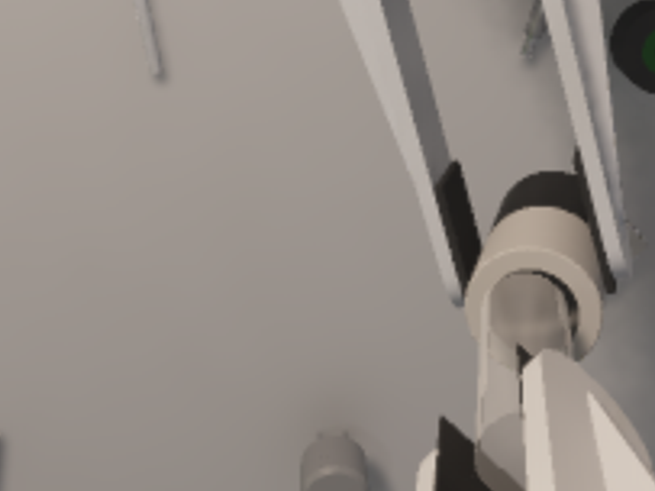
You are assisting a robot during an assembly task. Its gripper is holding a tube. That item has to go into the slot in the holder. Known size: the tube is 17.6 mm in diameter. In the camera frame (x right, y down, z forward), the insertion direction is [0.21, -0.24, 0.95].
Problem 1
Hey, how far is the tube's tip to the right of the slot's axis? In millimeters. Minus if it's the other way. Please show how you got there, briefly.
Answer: Leading end at [524, 310], slot at [532, 312]
Gap along the axis ≈ 1.2 mm
Pushed straight in, it lands at [525, 307]
Its miss has a component of 8.7 px to the left
Scale that way ≈ 4.93 px/mm
Offset = 8.7 / 4.93 = 1.8 mm
=> -1.8

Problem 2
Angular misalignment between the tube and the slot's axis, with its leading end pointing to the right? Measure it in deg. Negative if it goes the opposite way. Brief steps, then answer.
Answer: Leading end at [524, 310]
10 mm back along its center line: [525, 333]
If it were straight, that would be at [518, 332]
The difference has a component of 7.1 px to the right
At about 5.18 px/mm, that's 7.1 / 5.18 = 1.4 mm
Its rear end leans asin(1.4 / 10) = 8° that way, so its leading end points to the left
=> -8

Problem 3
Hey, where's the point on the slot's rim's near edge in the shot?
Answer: [543, 271]

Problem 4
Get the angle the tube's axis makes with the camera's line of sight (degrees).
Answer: 27 deg

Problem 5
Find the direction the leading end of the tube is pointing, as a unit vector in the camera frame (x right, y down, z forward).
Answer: [0.07, -0.25, 0.96]

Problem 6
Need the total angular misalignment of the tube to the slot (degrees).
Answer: 8 deg
